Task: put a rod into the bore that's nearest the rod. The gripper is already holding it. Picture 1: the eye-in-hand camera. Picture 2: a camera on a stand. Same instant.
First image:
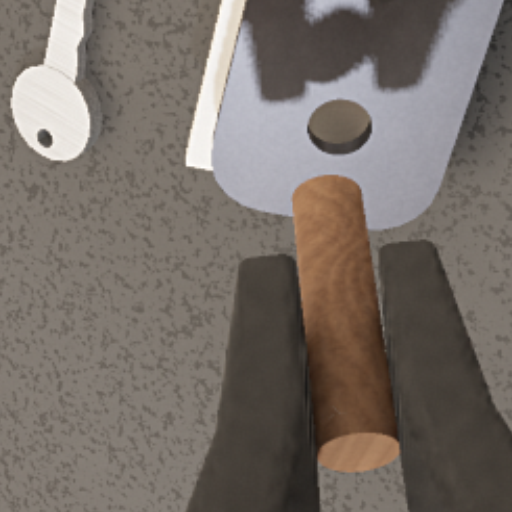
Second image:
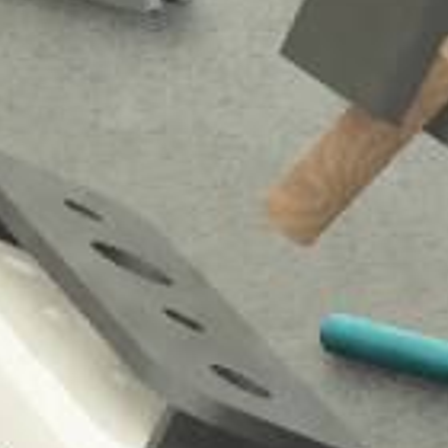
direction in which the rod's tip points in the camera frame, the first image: [-0.08, -0.69, 0.72]
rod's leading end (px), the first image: [326, 196]
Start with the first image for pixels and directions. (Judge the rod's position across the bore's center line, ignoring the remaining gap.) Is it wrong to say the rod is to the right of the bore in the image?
Yes
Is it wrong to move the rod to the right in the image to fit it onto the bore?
No
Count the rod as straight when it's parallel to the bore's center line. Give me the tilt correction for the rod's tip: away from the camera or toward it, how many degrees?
Away from the camera, 19°
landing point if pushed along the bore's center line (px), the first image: [317, 108]
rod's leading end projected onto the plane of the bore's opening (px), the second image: [211, 365]
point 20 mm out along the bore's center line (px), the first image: [350, 206]
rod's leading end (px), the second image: [286, 222]
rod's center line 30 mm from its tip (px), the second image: [431, 69]
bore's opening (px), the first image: [339, 127]
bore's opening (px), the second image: [240, 381]
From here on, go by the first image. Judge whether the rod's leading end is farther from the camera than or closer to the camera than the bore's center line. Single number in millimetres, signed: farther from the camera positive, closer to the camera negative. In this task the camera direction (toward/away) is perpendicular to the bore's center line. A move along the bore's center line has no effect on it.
-3.5
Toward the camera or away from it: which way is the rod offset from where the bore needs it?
Toward
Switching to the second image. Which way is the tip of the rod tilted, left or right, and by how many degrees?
Left, 14 degrees
